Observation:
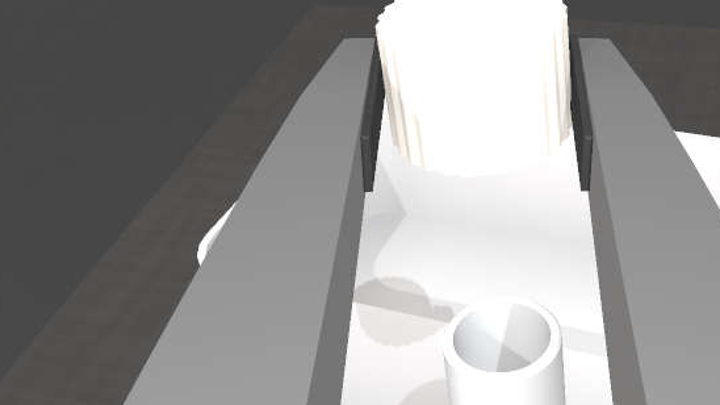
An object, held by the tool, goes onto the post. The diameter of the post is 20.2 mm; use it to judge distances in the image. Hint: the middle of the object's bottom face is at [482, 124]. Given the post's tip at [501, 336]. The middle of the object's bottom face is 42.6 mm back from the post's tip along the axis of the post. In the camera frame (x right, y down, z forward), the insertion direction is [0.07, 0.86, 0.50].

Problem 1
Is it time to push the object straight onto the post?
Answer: Yes. It's lined up and straight, so slide it straight on.

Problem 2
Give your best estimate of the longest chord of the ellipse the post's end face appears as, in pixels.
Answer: 115

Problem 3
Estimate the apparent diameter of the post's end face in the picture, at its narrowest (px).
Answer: 82

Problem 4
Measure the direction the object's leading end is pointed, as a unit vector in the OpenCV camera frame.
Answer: [0.08, 0.87, 0.49]

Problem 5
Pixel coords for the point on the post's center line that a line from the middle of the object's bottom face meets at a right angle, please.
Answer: [482, 123]

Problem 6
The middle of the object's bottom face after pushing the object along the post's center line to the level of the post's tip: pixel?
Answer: [501, 336]

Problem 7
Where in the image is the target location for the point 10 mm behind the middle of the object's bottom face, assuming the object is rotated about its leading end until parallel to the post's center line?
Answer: [477, 66]
